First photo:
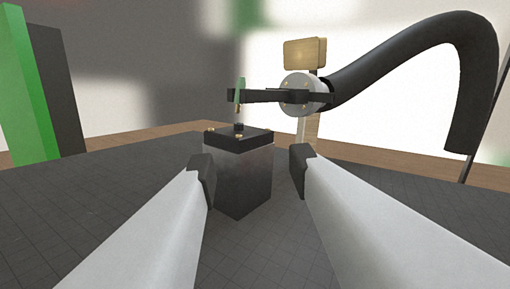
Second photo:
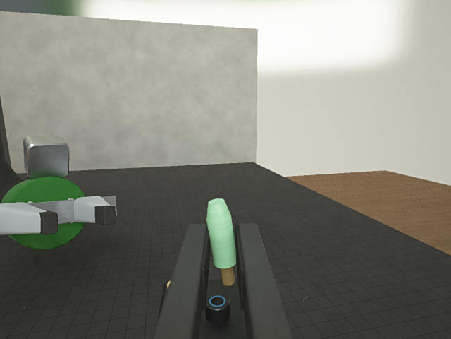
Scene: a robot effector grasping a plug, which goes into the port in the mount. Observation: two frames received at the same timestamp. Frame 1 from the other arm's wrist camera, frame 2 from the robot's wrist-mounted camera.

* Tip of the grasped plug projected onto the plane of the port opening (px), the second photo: (229, 304)
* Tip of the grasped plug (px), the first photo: (237, 113)
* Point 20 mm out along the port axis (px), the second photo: (216, 260)
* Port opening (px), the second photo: (217, 301)
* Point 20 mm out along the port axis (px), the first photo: (239, 104)
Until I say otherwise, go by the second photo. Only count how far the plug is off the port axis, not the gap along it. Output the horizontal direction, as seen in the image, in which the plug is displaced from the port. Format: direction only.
right
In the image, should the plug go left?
Yes
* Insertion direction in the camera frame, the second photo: [0.01, 0.98, 0.19]
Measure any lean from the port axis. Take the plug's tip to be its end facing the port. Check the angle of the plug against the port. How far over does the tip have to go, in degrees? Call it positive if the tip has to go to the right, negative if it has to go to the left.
-8°
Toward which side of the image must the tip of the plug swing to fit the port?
Left
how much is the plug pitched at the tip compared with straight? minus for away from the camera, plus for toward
-3°
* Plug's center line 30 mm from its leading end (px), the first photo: (241, 85)
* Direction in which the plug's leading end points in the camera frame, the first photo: [-0.17, 0.92, 0.35]
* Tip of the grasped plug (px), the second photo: (229, 283)
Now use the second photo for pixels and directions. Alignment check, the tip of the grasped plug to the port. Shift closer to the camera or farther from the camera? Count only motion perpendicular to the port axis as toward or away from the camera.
Farther
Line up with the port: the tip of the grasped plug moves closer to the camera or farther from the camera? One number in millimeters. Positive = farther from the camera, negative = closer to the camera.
2
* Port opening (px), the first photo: (238, 123)
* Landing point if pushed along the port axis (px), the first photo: (237, 122)
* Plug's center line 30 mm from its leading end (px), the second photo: (219, 221)
